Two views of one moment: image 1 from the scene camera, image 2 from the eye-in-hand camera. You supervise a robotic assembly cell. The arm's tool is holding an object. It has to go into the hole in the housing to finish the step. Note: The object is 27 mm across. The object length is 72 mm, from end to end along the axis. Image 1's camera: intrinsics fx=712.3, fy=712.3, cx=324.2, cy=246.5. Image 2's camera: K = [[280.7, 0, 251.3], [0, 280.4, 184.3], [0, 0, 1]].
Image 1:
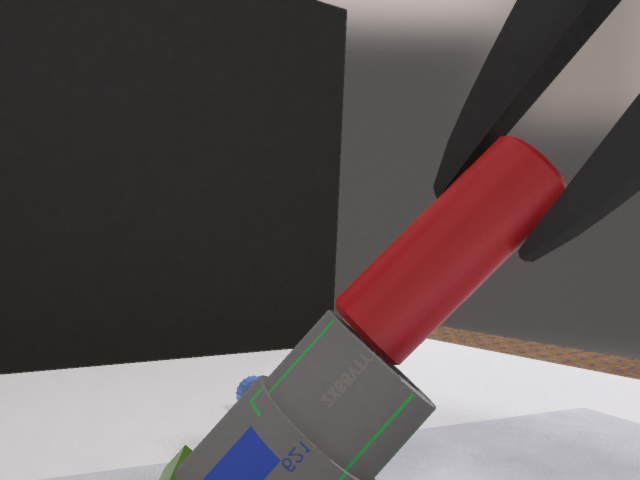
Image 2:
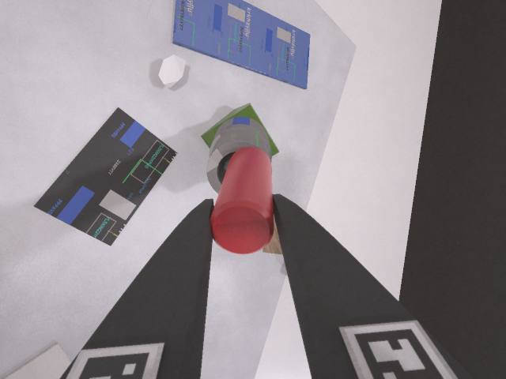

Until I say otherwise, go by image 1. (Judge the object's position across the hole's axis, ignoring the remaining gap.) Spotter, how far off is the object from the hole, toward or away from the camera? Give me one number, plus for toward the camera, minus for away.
+2.1 mm
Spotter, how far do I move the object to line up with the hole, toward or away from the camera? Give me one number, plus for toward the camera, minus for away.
-2.1 mm
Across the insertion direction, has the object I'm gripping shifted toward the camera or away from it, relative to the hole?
It has shifted toward the camera.
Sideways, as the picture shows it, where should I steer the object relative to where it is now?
Further right
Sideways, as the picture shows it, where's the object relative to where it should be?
Too far left
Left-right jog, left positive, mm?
-8.3 mm
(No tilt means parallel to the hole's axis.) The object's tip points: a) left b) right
a
